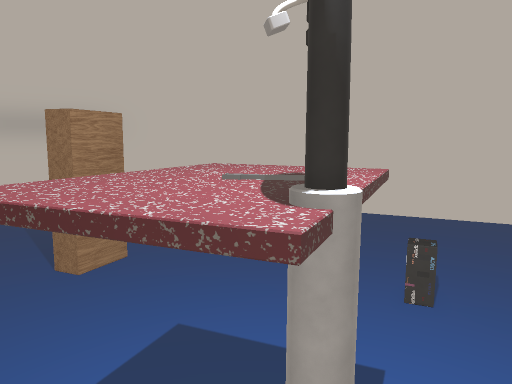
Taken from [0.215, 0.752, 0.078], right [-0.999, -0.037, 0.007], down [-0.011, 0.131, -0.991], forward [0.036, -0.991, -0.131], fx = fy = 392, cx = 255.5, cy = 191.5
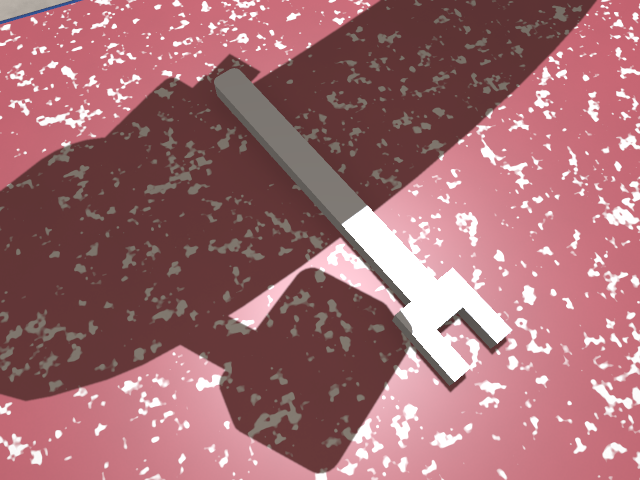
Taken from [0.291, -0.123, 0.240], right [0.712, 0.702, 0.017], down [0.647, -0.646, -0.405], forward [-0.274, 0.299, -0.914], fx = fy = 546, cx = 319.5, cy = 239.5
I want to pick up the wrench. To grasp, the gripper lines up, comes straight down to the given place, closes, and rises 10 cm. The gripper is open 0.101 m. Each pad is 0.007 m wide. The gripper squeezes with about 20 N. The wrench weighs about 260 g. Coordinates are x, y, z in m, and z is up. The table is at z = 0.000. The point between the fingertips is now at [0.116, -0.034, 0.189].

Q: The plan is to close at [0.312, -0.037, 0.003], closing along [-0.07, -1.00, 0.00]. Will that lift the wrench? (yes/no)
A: no
